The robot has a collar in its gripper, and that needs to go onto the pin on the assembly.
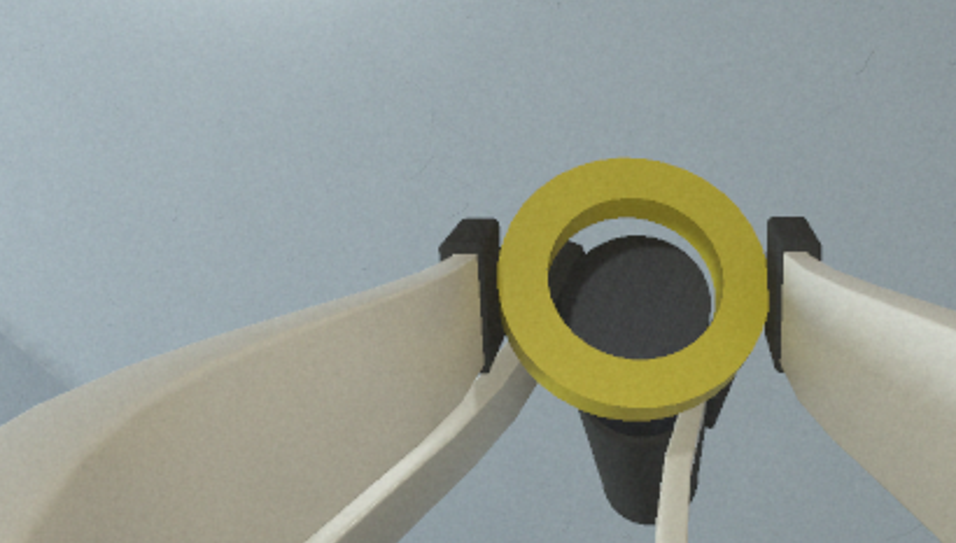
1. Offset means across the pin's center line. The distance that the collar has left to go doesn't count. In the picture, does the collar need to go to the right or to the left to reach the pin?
It needs to go to the right.
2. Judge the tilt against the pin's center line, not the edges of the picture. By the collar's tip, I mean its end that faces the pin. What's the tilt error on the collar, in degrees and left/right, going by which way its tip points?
8.7° left
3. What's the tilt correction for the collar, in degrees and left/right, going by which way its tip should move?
8.7° right
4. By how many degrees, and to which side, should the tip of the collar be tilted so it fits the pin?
8.7° to the right
